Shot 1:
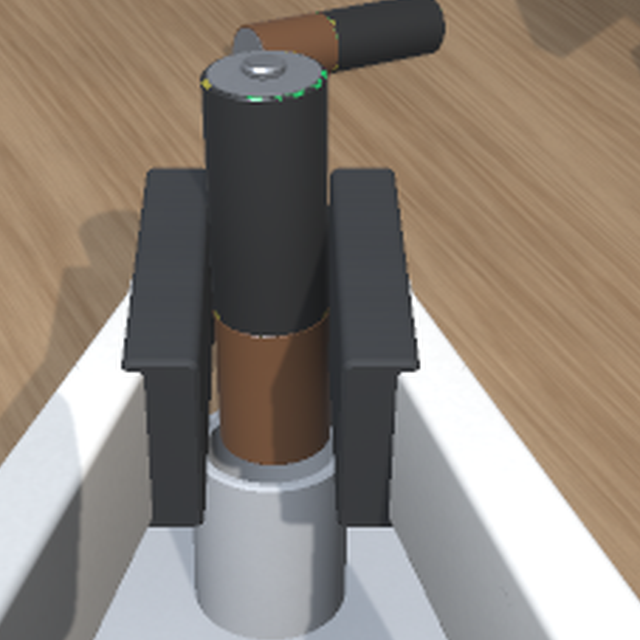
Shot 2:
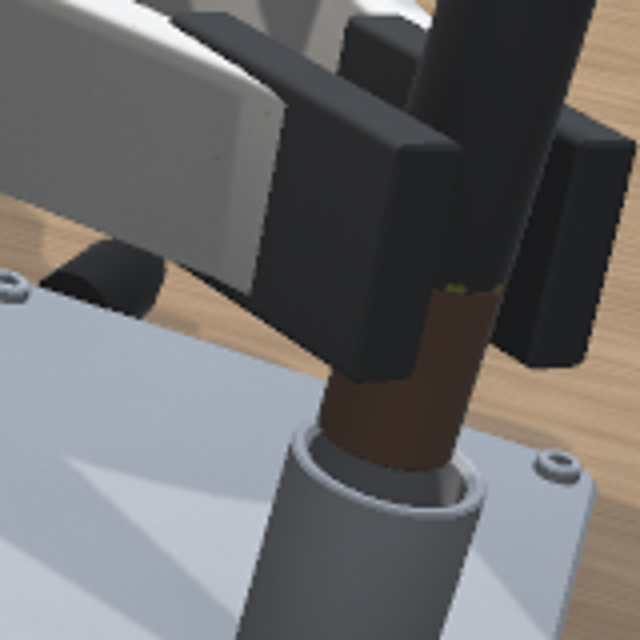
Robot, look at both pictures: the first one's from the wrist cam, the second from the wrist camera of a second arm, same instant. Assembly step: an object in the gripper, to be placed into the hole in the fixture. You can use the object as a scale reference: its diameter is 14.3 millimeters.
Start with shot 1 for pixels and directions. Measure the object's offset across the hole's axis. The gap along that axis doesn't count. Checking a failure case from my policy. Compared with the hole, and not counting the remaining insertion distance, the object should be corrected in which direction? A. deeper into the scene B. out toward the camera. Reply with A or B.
A
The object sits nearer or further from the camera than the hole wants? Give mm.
Nearer, 1 mm.
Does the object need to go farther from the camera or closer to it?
Farther from the camera, by 1 mm.
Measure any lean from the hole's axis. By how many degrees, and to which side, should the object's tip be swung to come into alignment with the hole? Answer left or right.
2 degrees, left
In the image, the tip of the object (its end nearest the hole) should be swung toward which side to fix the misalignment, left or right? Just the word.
left
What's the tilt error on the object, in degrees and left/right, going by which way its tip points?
2° right
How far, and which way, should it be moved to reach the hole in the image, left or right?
1 mm left
